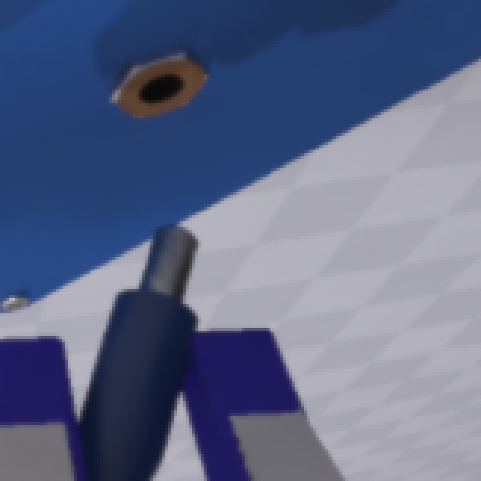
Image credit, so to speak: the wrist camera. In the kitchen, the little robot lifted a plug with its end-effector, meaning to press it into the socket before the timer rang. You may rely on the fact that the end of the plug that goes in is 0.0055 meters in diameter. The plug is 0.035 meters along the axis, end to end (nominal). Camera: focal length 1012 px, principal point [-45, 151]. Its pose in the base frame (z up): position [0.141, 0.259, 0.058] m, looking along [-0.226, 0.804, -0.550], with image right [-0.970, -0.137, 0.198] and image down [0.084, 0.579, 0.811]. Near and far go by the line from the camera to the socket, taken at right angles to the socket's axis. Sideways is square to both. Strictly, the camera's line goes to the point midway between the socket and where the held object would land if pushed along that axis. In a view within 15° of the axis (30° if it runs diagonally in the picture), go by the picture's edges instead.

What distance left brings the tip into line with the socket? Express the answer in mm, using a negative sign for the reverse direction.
-5
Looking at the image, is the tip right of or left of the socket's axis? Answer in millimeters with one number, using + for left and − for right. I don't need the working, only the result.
5
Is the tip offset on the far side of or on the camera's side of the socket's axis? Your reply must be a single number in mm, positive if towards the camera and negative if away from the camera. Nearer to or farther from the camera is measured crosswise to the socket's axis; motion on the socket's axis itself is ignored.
-4
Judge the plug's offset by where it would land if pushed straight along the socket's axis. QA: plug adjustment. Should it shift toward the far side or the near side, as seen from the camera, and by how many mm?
Near side, 4 mm
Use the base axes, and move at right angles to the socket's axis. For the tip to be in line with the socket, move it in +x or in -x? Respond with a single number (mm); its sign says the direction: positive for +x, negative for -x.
-2
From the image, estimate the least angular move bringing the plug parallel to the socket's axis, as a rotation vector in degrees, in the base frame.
[5, -31, 0]
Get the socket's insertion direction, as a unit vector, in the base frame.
[0.00, 0.00, -1.00]
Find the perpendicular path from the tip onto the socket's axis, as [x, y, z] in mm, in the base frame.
[-1.9, -5.8, 0.0]
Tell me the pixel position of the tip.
[177, 233]
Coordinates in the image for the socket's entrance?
[161, 89]
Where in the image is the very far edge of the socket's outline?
[165, 101]
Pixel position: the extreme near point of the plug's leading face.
[175, 225]
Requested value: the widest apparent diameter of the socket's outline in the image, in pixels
49 px
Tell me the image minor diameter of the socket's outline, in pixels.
26 px
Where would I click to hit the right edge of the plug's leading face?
[193, 235]
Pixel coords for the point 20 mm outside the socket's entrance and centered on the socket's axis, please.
[213, 220]
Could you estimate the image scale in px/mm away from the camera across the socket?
4.2
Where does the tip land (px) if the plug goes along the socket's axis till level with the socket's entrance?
[134, 117]
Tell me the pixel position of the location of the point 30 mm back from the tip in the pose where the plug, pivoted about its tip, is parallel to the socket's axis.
[267, 473]
